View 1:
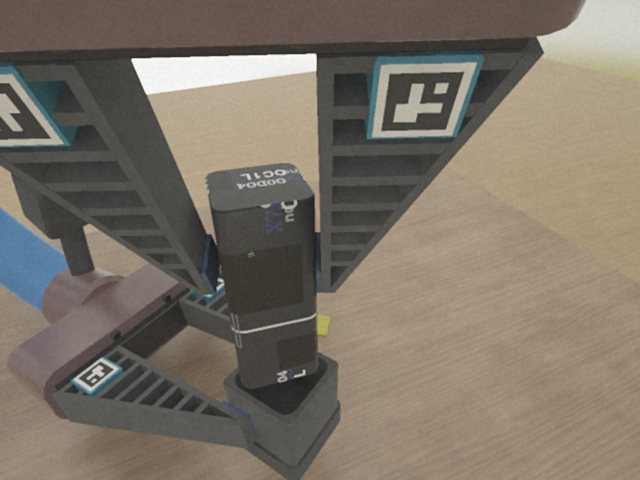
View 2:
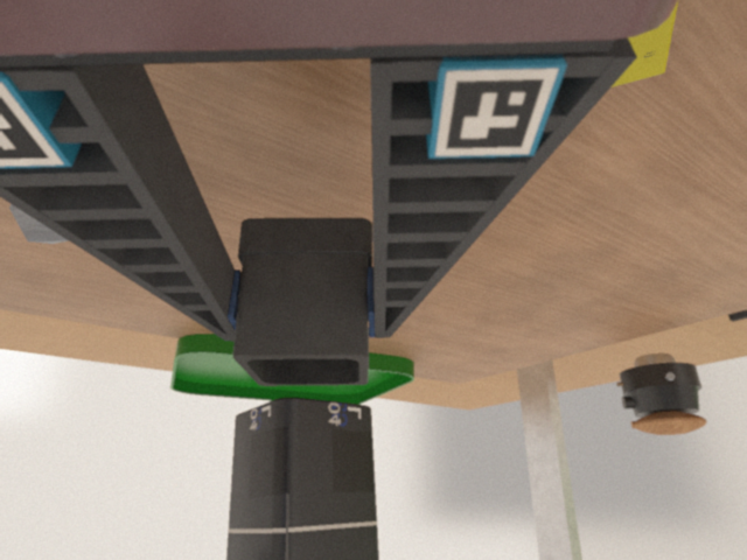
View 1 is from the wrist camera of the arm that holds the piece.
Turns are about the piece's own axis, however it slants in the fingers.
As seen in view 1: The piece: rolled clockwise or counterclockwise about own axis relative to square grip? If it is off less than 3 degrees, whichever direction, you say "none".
counterclockwise
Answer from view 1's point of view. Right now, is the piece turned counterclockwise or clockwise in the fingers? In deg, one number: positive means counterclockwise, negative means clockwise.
16.9
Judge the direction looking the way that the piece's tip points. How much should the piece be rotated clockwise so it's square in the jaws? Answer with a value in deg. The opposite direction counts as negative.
16.9
